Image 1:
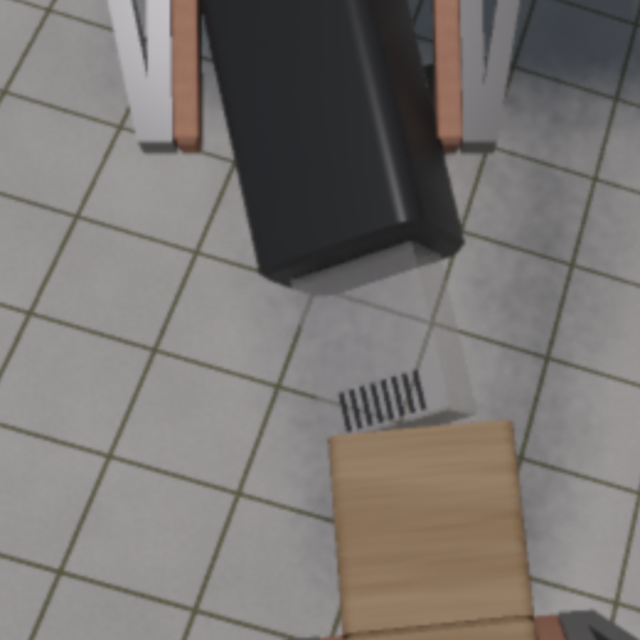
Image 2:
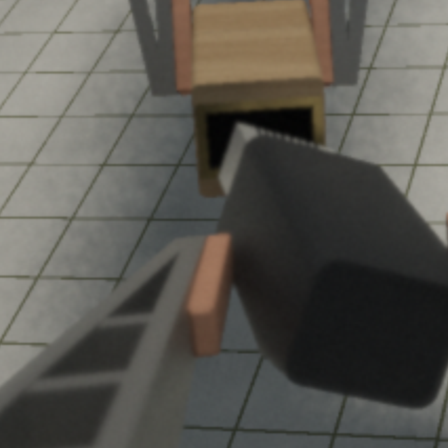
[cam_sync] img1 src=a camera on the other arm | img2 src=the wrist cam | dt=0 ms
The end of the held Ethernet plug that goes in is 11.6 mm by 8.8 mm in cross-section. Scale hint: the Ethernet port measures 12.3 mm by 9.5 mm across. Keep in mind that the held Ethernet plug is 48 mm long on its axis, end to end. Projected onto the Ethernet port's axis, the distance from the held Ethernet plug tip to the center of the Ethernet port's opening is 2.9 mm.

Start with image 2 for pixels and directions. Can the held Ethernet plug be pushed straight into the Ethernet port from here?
Not yet. Tilt the held Ethernet plug's back end 8° left and 8° farther from the camera, pivoting on its tip. Roll it 23° counterclockwise, as seen from its back end. Move the held Ethernet plug 1.4 mm left and 2.0 mm closer to the camera. Then guide it straight in.
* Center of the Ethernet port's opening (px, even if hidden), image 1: [422, 453]
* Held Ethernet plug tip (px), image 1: [403, 429]
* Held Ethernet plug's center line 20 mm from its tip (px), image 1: [353, 210]
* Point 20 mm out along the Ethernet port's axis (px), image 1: [402, 237]
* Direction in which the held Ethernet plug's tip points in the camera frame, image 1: [0.23, 0.96, -0.14]
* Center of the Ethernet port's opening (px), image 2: [260, 137]
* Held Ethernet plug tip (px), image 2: [276, 162]
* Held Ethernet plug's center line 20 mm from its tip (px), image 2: [310, 221]
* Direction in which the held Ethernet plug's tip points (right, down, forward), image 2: [-0.29, -0.24, 0.93]
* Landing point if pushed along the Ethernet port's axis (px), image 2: [274, 151]
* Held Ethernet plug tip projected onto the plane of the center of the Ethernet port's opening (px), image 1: [406, 461]
